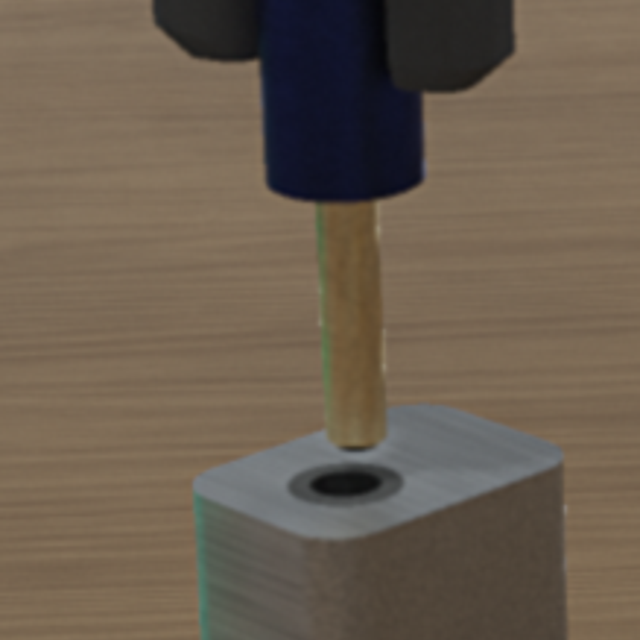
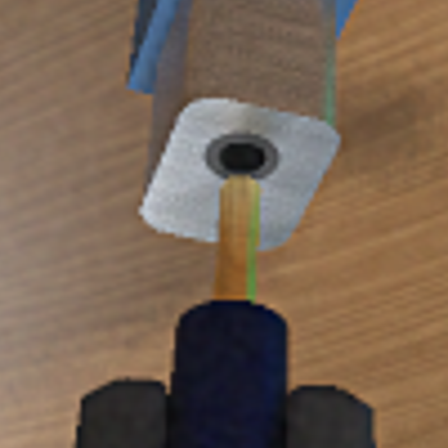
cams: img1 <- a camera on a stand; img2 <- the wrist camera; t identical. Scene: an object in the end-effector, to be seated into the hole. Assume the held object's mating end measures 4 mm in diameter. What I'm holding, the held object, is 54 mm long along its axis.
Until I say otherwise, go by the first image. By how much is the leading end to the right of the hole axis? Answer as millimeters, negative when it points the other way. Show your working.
Leading end at (357, 444), hole at (345, 484)
Gap along the axis ≈ 2.2 mm
Pushed straight in, it lands at (358, 476)
Its miss has a component of 13.3 px to the right
Scale that way ≈ 15.52 px/mm
Offset = 13.3 / 15.52 = 0.9 mm
So: 0.9
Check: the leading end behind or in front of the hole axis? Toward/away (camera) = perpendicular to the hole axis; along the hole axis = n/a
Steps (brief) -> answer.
The first image: leading end at (357, 444), hole at (345, 484)
The second image: leading end at (241, 184), hole at (242, 157)
Let g be the gap along the axis, d the offset away from the first image's camera, and s the offset to the right in the first image
s ≈ 0.9 mm
In the first image it looks 2.6 mm out along the axis: 0.93 g + 0.36 d = 2.6
In the second image it looks 0.0 mm across the axis (right is positive): 0.56 d - 0.83 s = 0.0
Solving: g = 2.3 mm, d = 1.3 mm
So: behind
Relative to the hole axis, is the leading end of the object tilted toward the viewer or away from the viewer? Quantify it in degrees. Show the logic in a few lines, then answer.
Leading end at (357, 444)
20 mm back along its center line: (344, 147)
If it were straight, that would be at (344, 146)
The difference has a component of 1.7 px toward the viewer
At about 4.65 px/mm, that's 1.7 / 4.65 = 0.4 mm
Its back end leans asin(0.4 / 20) = 1° that way, so its leading end points away from the viewer
So: away, 1 deg
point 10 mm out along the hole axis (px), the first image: (339, 337)
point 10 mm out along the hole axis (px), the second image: (238, 236)
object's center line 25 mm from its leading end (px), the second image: (228, 395)
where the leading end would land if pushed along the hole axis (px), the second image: (241, 167)
